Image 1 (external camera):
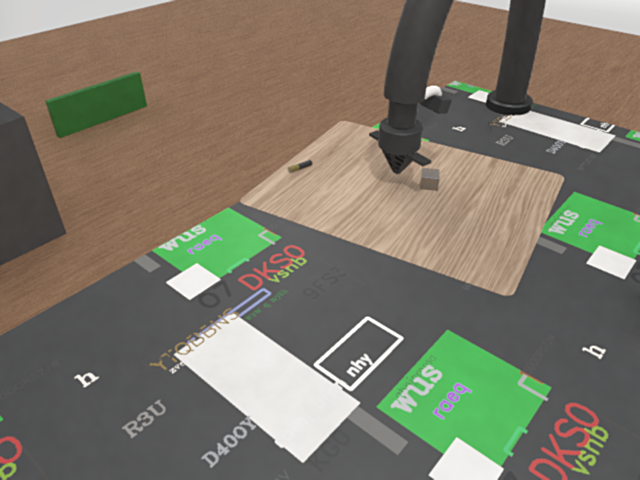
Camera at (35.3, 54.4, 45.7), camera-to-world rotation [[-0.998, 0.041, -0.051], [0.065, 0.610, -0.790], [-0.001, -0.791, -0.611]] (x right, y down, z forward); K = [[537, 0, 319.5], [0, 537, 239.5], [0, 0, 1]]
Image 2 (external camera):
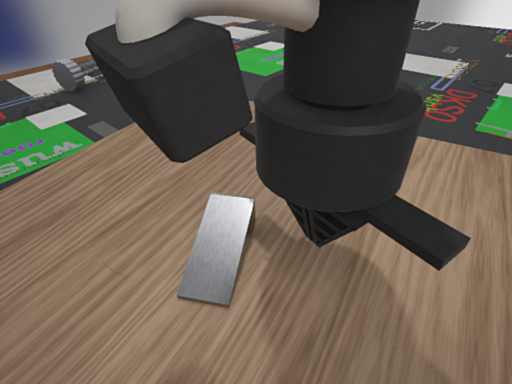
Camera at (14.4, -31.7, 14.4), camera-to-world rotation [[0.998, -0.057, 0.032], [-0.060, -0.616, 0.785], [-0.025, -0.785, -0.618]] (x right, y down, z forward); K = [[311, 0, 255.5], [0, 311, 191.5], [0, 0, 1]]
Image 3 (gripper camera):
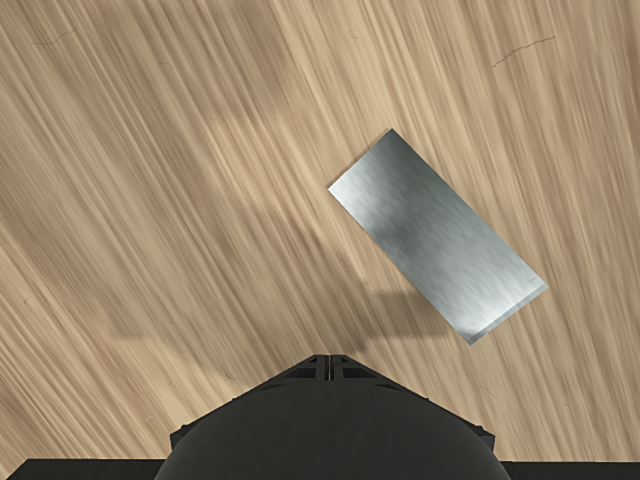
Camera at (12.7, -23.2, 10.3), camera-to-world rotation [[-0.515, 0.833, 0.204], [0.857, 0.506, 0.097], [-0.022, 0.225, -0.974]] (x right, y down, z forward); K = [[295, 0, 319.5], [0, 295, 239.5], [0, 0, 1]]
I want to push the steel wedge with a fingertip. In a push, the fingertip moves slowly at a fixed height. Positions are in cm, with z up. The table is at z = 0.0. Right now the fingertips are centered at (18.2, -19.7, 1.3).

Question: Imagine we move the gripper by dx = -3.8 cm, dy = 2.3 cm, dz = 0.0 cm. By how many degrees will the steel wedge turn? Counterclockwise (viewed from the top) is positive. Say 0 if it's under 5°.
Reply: 20

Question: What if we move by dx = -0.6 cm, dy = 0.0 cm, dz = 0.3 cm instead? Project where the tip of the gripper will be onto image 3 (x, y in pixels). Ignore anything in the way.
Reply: (338, 356)

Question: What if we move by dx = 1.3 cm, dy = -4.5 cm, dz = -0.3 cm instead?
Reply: (199, 325)

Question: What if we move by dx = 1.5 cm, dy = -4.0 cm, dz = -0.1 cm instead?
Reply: (208, 341)

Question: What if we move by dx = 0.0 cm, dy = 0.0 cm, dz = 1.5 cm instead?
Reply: (329, 395)
